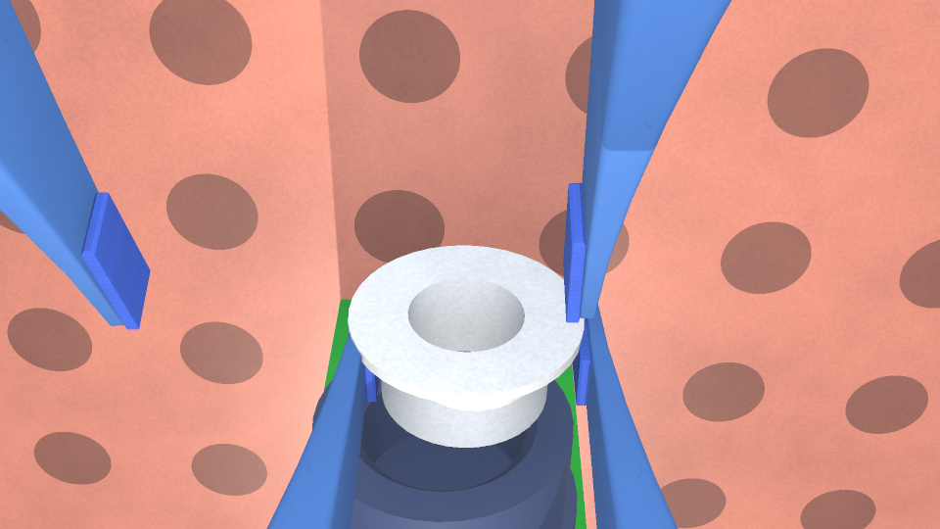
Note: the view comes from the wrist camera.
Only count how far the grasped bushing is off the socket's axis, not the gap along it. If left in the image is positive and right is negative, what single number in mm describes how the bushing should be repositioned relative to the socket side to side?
+3.9 mm

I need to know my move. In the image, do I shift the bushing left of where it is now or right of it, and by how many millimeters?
Left of it, 3.9 mm

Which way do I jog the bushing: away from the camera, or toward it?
toward

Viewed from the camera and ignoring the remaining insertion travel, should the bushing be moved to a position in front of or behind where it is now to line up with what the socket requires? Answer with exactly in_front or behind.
in_front

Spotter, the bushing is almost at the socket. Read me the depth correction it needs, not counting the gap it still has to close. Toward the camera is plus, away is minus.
+3.3 mm
